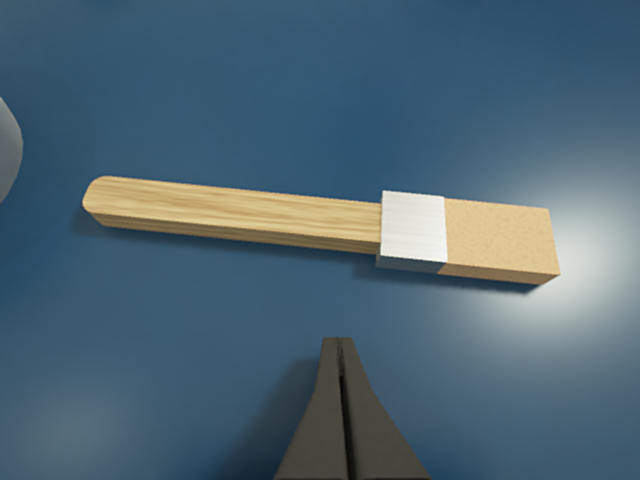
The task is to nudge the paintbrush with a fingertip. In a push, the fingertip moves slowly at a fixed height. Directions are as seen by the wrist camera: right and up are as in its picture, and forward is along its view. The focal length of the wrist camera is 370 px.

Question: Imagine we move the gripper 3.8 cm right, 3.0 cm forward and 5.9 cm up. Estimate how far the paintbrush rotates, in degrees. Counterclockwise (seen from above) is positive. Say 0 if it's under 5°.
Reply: 18
